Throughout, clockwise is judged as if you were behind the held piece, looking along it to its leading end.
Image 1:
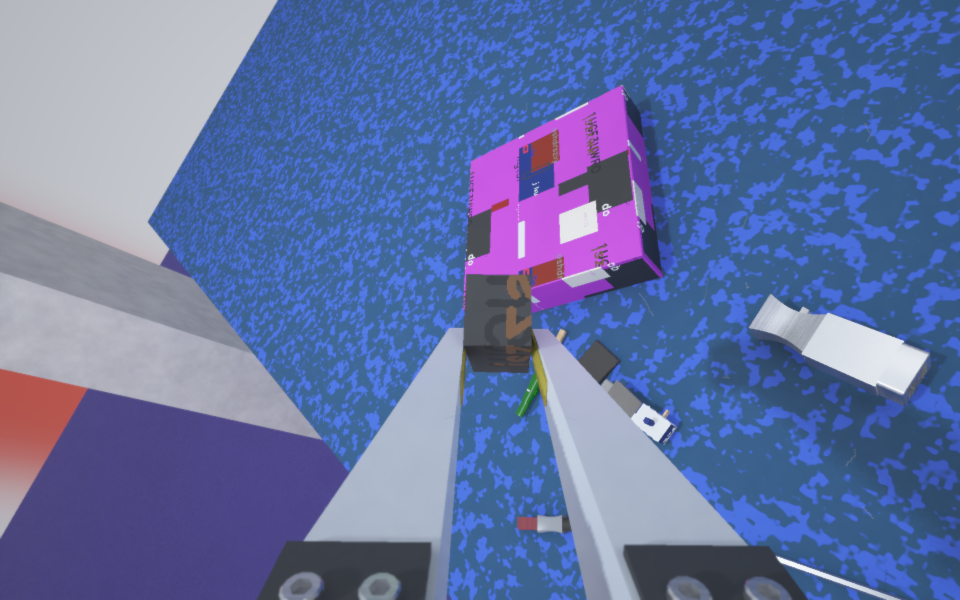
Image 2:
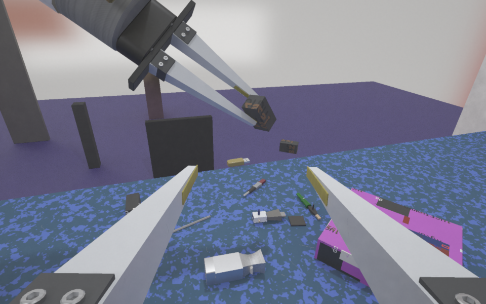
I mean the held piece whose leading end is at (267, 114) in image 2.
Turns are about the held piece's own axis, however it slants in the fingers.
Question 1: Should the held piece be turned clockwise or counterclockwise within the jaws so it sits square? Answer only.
clockwise
